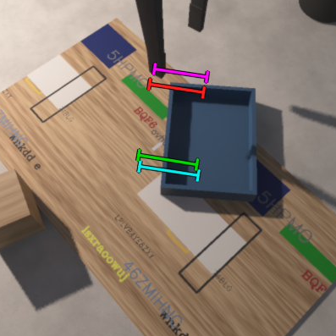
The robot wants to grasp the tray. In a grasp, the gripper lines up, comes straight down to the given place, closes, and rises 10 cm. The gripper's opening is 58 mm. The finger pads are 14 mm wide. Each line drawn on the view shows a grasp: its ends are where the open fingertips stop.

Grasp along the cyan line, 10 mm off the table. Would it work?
Yes.
